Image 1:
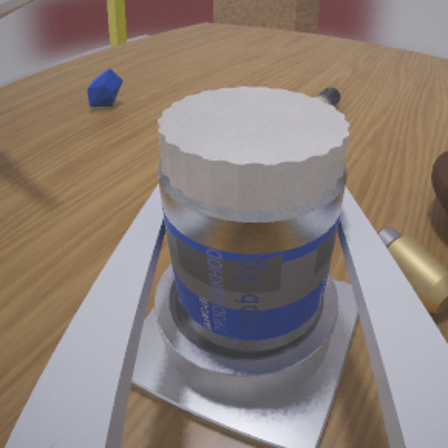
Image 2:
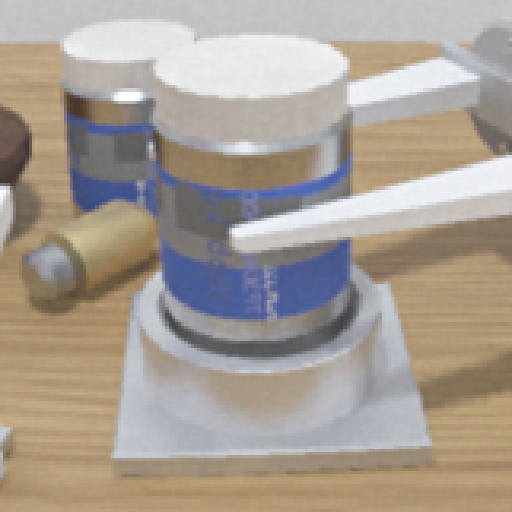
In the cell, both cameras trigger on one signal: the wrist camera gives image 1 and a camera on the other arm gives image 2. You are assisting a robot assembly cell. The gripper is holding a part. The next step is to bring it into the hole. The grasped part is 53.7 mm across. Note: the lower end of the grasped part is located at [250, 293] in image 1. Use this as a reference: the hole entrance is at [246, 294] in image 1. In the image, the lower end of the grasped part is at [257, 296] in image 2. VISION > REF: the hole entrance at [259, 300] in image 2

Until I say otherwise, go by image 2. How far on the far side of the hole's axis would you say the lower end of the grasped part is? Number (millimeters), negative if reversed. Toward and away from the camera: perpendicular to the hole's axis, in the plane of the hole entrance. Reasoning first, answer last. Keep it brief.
Image 2: bottom at [257, 296], hole at [259, 300]
Image 1: bottom at [250, 293], hole at [246, 294]
Let g be the gap along the axis, d the offset away from image 2's camera, and s the offset to the right in image 2
s ≈ -0.5 mm
In image 2 it looks 1.2 mm out along the axis: 0.85 g + 0.53 d = 1.2
In image 1 it looks 1.7 mm across the axis (right is positive): 0.9 d - 0.43 s = 1.7
Solving: g = 0.4 mm, d = 1.6 mm
Answer: 1.6

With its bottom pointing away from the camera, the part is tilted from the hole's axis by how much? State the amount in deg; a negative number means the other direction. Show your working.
Bottom at [257, 296]
50 mm back along its center line: [252, 137]
If it were straight, that would be at [253, 138]
The difference has a component of 0.5 px farther from the camera
At about 1.47 px/mm, that's 0.5 / 1.47 = 0.3 mm
Its top leans asin(0.3 / 50) = 0° that way
Answer: 0
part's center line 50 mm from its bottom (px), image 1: [252, 183]
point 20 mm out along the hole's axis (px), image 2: [257, 239]
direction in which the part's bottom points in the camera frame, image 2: [-0.02, 0.91, 0.41]
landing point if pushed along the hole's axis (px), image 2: [257, 297]
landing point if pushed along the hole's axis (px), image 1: [250, 294]

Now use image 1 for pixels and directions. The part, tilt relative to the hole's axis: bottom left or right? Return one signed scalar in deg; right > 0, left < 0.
0
